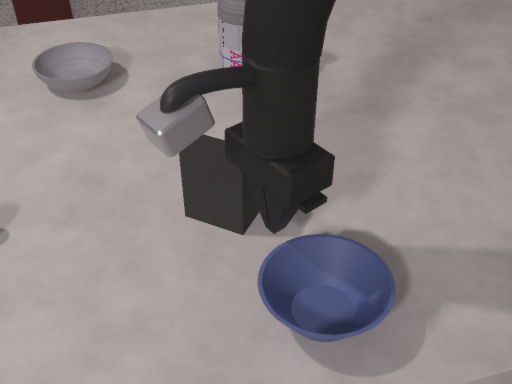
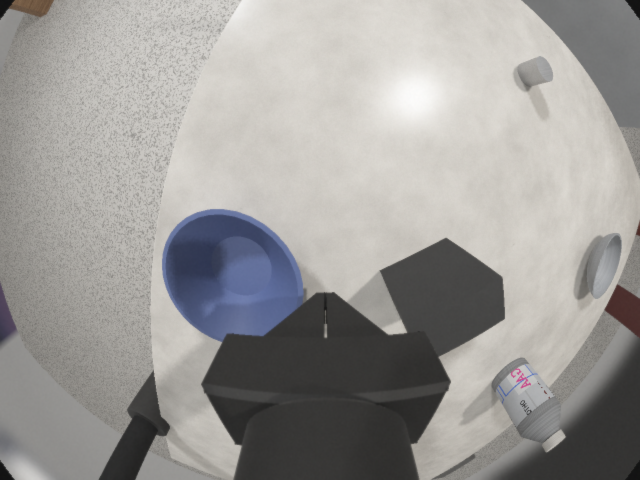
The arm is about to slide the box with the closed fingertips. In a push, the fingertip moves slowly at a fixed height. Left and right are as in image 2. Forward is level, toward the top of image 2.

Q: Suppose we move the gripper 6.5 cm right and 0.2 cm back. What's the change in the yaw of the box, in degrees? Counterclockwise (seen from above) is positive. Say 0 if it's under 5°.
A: 0
